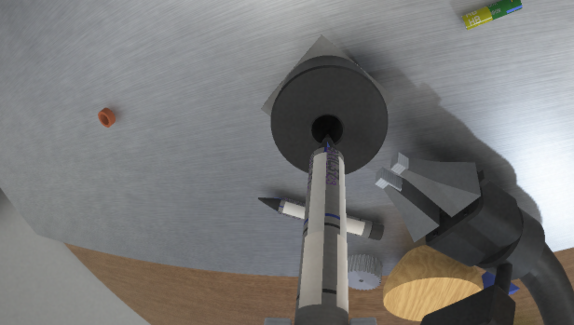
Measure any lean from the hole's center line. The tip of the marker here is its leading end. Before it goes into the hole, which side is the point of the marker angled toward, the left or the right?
It's angled toward the right.
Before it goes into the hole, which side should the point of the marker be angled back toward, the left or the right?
It should be angled back toward the left.
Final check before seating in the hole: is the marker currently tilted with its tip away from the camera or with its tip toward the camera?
It is tilted with its tip 12° toward the camera.
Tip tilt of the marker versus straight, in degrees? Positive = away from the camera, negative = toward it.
-12°
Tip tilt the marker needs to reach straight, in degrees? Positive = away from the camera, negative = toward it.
+12°
